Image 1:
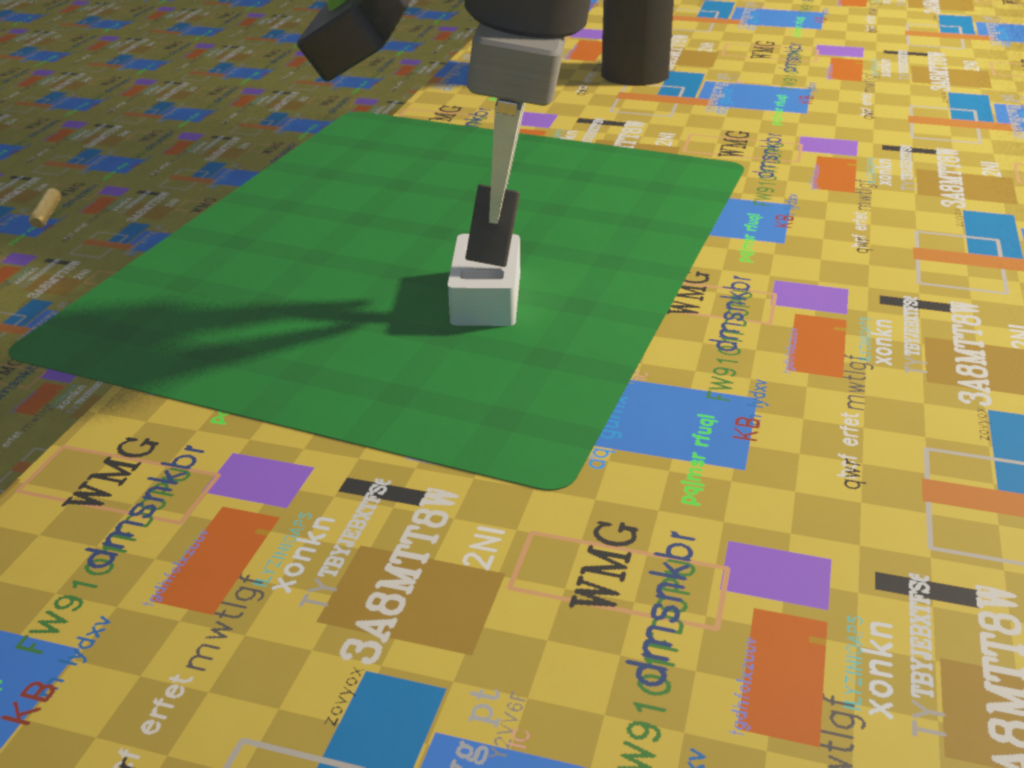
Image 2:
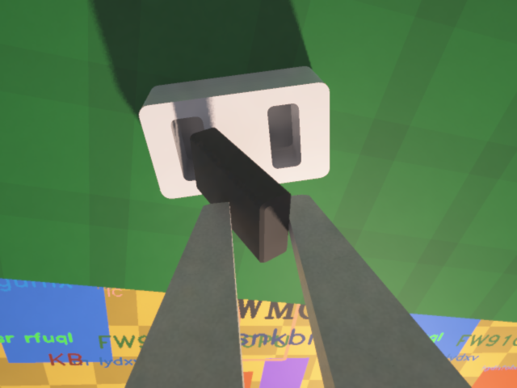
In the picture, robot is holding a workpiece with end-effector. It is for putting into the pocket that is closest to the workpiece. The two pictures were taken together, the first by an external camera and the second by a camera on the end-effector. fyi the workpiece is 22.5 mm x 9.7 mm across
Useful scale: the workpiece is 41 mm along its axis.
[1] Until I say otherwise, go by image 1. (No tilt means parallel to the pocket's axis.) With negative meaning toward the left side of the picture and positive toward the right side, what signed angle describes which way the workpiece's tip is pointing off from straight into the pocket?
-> -12°

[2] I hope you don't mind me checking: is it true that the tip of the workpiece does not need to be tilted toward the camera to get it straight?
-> Yes

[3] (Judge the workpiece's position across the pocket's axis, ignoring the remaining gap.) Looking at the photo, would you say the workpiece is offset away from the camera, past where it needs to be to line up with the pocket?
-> Yes

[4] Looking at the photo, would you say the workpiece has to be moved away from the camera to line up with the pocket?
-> No

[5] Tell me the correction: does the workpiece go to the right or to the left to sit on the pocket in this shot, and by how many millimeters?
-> To the left, 2.0 millimeters
